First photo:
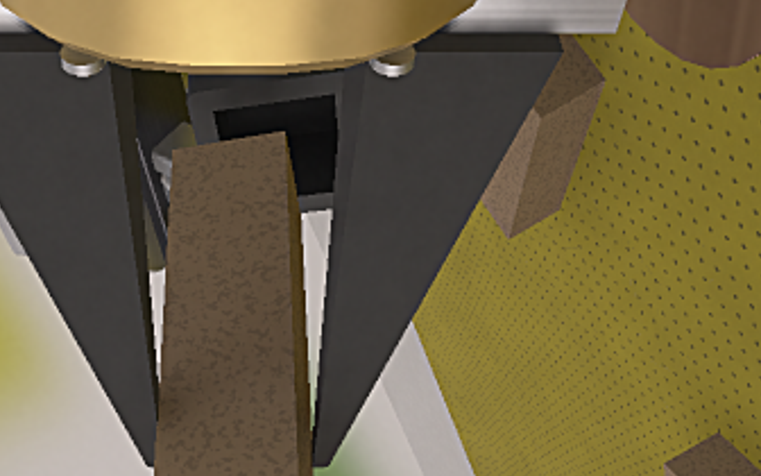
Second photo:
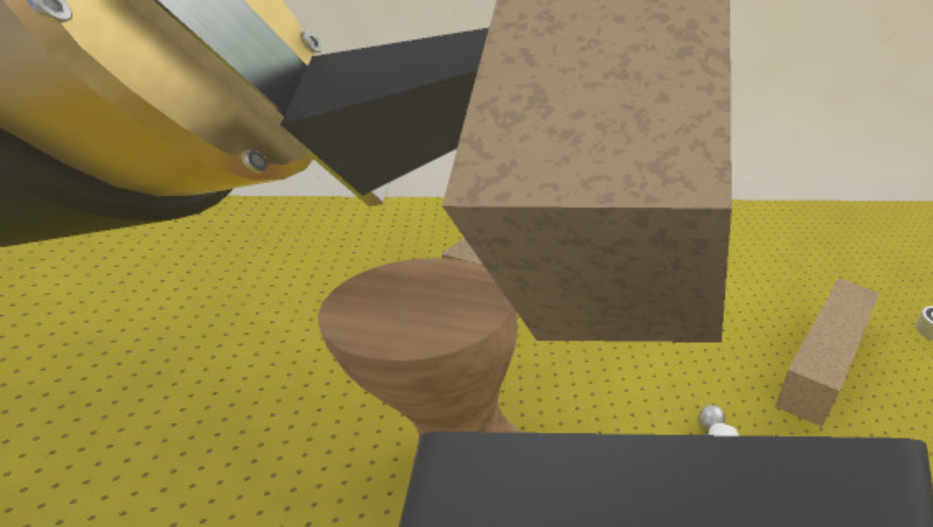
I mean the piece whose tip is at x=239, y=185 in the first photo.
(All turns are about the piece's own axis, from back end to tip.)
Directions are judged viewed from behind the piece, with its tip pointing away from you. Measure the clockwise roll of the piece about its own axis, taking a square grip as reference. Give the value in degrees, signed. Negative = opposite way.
-11
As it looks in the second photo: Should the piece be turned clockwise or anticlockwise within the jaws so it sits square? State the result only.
anticlockwise
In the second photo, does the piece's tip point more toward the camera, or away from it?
toward
